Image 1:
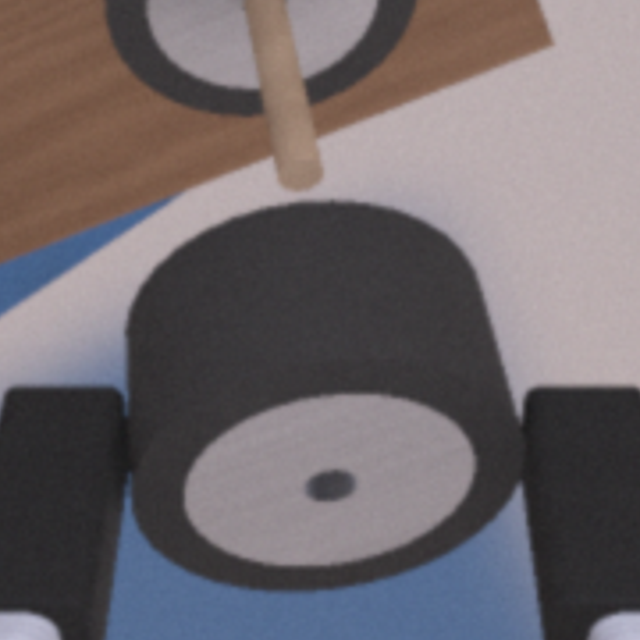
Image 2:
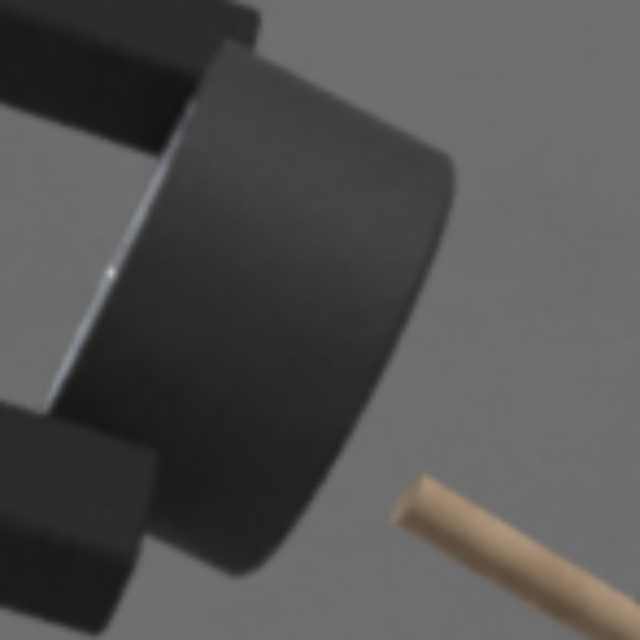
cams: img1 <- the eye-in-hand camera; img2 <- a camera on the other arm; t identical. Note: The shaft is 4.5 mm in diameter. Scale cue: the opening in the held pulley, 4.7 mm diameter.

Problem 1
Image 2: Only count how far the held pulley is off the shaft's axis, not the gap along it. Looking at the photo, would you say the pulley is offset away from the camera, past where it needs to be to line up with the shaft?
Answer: No
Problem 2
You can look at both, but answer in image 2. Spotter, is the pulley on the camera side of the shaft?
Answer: Yes
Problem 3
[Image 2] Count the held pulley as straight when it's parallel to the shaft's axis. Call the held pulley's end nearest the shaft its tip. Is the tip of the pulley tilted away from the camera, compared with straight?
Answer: No
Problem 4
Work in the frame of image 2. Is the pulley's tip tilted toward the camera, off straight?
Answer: Yes.
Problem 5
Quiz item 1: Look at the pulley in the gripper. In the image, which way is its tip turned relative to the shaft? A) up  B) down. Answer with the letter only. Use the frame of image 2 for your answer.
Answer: A
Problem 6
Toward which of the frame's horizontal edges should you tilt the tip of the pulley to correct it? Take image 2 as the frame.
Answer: Toward the bottom edge
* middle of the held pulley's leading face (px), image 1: (305, 323)
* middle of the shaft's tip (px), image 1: (300, 175)
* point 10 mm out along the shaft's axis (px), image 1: (317, 255)
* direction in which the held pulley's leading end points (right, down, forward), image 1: [-0.13, -0.68, 0.72]
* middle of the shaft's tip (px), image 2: (407, 498)
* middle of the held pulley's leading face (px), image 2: (346, 372)
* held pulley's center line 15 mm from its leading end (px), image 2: (163, 279)
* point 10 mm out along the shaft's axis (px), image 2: (297, 432)
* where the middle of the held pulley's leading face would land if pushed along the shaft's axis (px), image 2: (465, 444)
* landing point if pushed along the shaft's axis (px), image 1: (289, 241)
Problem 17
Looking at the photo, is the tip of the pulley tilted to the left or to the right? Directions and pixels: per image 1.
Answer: To the right.
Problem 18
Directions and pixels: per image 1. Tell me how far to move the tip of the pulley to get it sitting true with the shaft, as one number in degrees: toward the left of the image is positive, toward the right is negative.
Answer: 2°
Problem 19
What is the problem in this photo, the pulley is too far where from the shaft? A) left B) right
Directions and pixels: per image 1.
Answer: A
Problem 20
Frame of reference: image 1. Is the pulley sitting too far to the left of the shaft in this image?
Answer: Yes
